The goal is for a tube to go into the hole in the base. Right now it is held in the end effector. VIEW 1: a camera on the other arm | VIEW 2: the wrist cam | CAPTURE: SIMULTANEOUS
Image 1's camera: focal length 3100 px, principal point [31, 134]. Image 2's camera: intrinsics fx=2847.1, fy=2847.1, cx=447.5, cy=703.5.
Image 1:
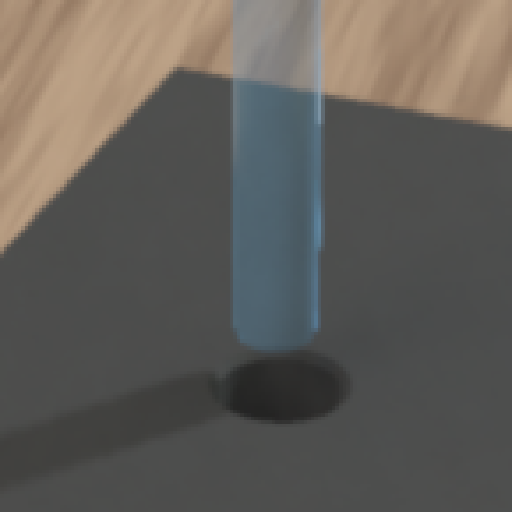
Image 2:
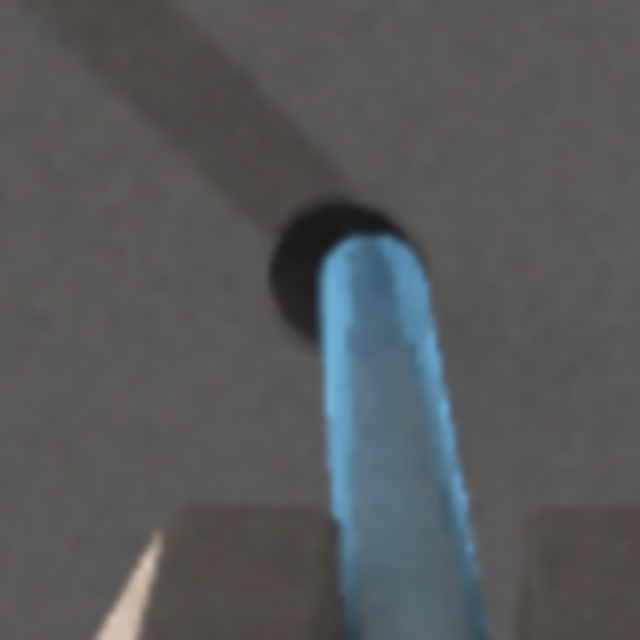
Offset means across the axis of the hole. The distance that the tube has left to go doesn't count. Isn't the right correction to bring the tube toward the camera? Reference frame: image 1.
Yes

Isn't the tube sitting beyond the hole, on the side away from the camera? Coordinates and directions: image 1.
Yes

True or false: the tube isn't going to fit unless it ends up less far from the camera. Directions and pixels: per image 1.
True
